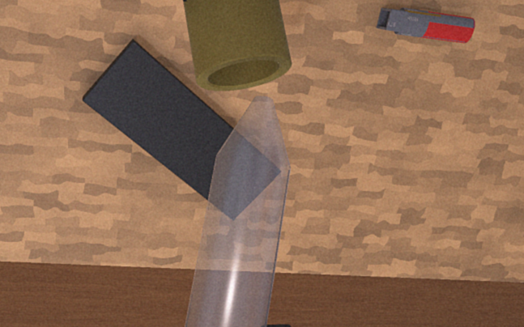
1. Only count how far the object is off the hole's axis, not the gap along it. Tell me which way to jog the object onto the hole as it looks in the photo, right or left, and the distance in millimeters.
Left, 4.3 millimeters
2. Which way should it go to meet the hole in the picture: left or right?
Left
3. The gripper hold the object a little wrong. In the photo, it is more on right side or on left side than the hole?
Right side
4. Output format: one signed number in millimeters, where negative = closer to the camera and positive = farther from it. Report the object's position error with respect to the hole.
-12.6
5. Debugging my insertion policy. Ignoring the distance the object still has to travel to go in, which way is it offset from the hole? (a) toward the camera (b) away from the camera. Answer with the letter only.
a
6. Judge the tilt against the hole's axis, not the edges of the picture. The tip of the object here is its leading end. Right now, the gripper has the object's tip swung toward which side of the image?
Right
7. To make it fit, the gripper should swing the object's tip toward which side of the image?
Left
